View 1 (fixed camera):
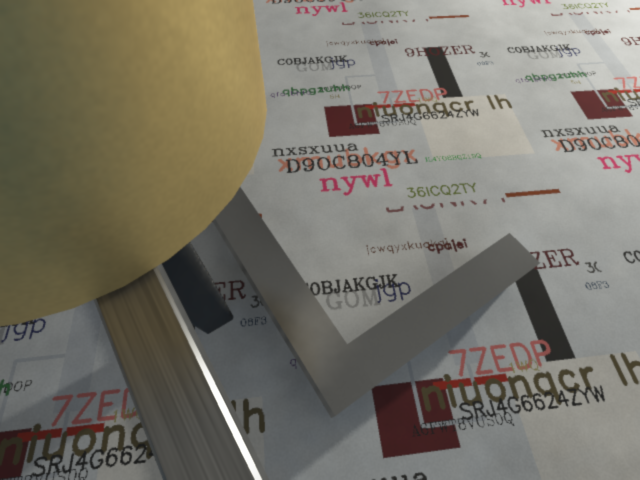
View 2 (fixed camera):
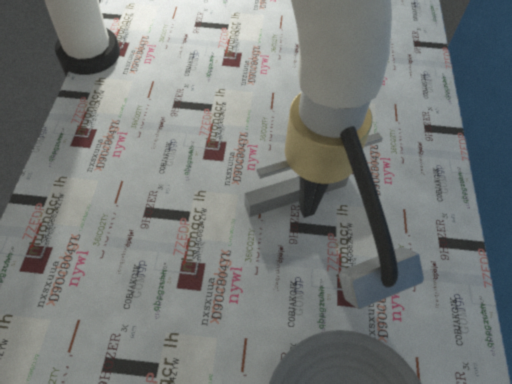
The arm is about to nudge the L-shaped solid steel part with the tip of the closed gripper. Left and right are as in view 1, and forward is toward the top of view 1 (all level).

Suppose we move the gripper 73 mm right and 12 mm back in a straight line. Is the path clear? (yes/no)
no
